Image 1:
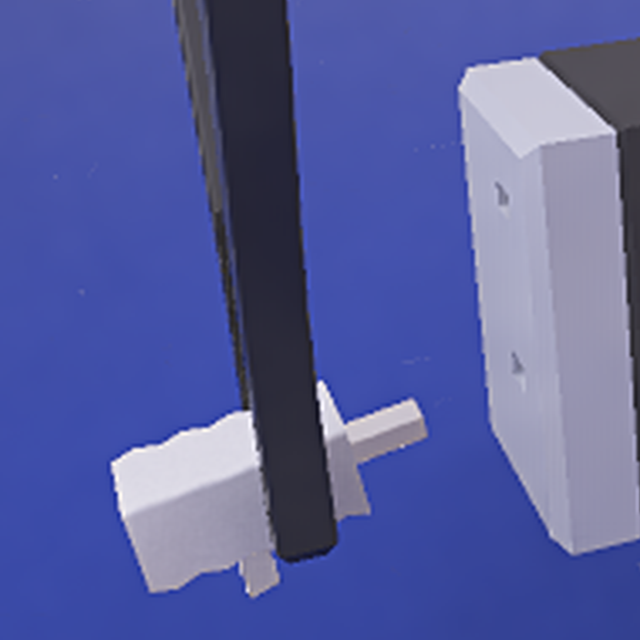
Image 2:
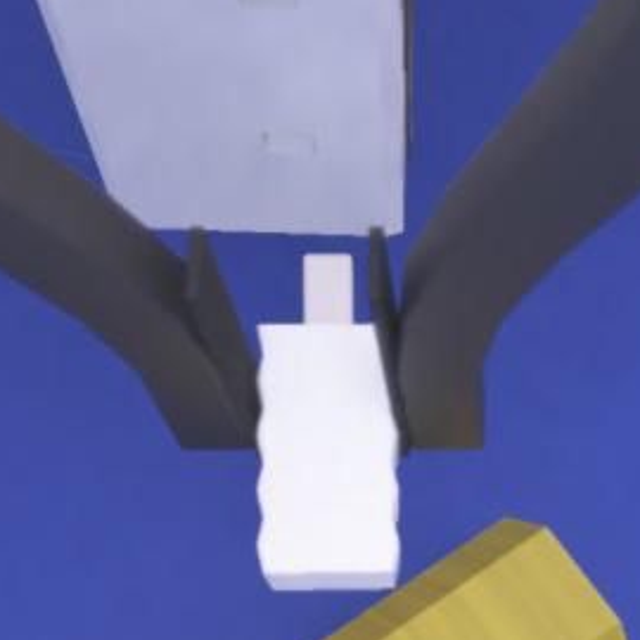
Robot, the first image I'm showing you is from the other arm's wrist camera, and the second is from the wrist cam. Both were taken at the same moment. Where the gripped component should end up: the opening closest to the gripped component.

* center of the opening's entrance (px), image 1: [519, 371]
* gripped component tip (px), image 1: [420, 417]
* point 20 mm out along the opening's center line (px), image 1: [344, 409]
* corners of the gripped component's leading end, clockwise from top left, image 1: [412, 397], [422, 415], [428, 438], [418, 419]
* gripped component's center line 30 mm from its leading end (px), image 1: [145, 521]
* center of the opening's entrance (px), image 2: [289, 143]
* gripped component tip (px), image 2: [328, 260]
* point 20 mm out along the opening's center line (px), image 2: [279, 324]
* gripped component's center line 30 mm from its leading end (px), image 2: [331, 564]
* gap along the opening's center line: 12.4 mm
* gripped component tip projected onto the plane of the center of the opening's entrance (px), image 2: [333, 149]
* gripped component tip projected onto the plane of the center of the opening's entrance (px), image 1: [529, 394]

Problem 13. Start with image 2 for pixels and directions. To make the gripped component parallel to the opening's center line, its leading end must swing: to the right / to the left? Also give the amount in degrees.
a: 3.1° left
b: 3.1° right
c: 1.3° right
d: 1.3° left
b

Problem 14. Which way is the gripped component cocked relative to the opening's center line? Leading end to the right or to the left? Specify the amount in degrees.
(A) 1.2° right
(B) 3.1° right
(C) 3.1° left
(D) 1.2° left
C

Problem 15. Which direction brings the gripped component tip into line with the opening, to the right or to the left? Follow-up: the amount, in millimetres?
left, 4.3 mm

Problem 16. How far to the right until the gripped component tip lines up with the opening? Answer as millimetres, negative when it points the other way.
-4.3

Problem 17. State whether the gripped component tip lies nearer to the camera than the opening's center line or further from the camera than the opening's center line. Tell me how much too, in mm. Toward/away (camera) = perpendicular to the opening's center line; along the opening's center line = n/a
further, 0.4 mm

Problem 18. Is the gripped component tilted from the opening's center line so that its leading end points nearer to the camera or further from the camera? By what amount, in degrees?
nearer, 8.1°

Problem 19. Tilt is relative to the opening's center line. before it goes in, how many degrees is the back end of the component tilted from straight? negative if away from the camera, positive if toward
-8.1°

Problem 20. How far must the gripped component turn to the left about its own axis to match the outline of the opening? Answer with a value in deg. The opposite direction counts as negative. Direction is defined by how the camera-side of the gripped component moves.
0.5

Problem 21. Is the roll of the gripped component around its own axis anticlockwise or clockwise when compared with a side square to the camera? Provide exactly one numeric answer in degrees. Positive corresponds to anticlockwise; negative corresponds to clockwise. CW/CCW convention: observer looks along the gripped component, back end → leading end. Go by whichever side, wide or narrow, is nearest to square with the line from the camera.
3.0

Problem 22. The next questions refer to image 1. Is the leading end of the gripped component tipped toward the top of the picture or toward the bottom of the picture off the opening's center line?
up

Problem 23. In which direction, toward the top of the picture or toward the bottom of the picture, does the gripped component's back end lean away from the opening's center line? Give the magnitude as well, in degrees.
down, 8.4°
